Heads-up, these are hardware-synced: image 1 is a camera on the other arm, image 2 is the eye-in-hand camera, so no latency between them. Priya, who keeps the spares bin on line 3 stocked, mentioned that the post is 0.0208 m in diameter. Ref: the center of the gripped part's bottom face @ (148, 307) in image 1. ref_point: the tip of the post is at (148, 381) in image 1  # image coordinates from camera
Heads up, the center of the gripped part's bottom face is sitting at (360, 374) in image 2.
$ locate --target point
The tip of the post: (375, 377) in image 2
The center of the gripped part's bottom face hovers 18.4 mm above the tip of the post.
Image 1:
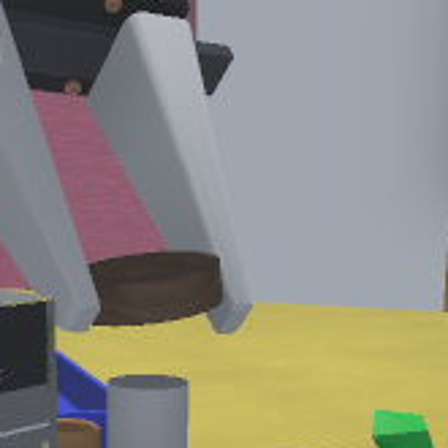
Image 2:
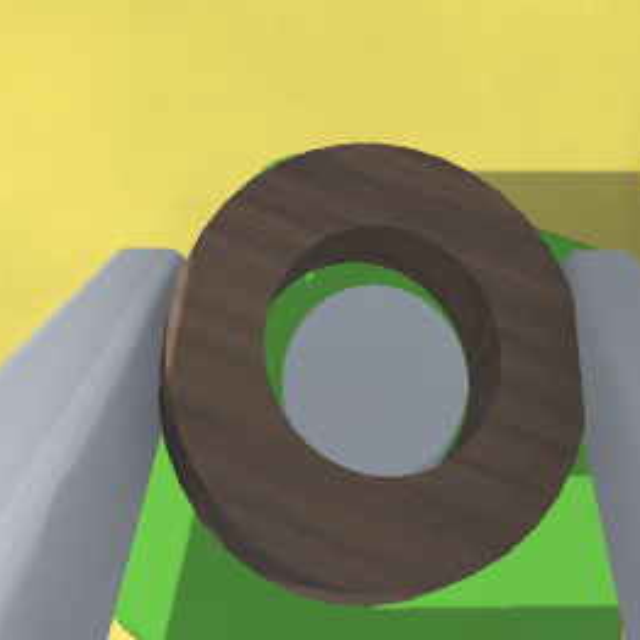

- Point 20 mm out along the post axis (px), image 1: (148, 303)
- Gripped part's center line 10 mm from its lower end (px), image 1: (143, 268)
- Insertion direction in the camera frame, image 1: [-0.03, 0.96, 0.29]
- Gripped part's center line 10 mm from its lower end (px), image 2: (383, 344)
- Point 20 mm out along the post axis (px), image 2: (389, 323)
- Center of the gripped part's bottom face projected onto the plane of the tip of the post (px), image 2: (350, 419)
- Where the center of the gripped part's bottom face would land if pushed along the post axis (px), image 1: (148, 377)
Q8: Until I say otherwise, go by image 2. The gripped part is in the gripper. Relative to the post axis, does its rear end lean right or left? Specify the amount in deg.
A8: Right, 8.9°
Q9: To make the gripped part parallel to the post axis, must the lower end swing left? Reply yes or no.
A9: No
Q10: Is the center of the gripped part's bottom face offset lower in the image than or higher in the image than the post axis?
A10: Lower
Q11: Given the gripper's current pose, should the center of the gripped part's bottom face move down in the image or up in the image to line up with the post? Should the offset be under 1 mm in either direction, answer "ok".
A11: Up
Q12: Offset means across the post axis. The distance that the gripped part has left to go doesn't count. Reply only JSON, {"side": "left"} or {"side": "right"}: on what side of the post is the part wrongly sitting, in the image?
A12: {"side": "left"}
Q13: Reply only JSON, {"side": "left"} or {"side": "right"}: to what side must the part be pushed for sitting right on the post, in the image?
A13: {"side": "right"}
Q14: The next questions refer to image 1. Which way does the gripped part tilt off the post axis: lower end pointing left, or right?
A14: Right
